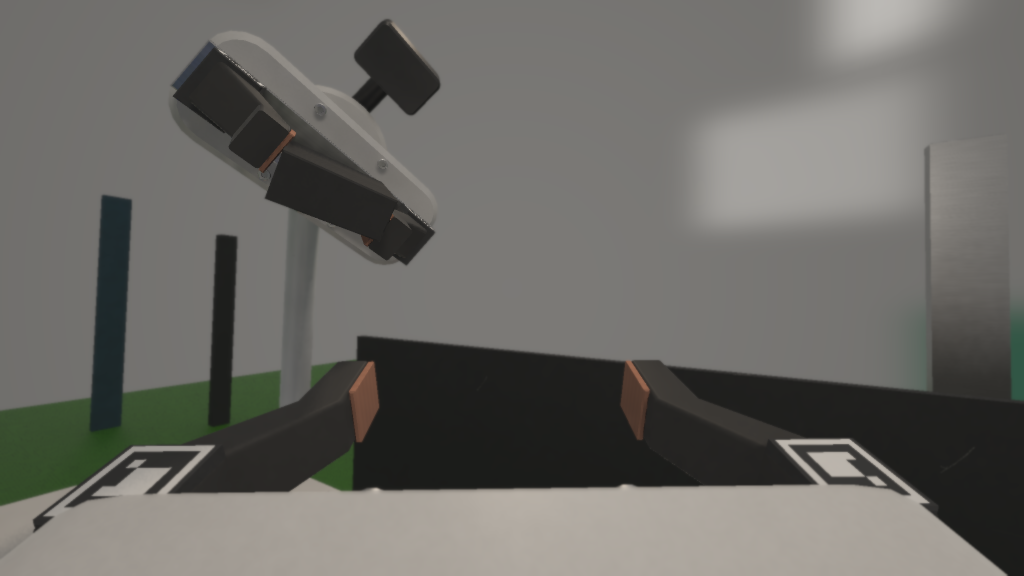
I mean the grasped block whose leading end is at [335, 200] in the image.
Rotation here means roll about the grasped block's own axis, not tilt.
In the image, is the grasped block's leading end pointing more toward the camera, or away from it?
Toward
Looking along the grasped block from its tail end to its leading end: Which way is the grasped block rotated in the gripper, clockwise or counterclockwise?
Clockwise
